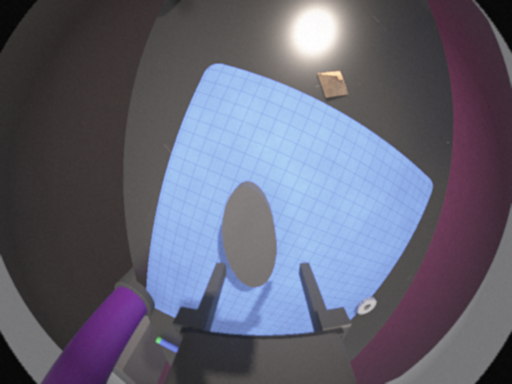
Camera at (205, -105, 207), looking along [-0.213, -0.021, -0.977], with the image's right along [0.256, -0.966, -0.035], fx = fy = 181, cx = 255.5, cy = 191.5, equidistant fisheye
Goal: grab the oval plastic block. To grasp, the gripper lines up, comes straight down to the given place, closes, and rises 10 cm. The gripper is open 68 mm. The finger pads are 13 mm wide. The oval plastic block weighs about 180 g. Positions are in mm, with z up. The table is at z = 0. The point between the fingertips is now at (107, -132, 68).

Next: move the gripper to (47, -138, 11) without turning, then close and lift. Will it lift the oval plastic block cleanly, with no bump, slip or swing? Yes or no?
No

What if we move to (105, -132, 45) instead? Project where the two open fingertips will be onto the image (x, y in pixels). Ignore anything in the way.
(229, 256) and (294, 256)

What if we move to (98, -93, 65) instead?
(187, 260) and (256, 264)
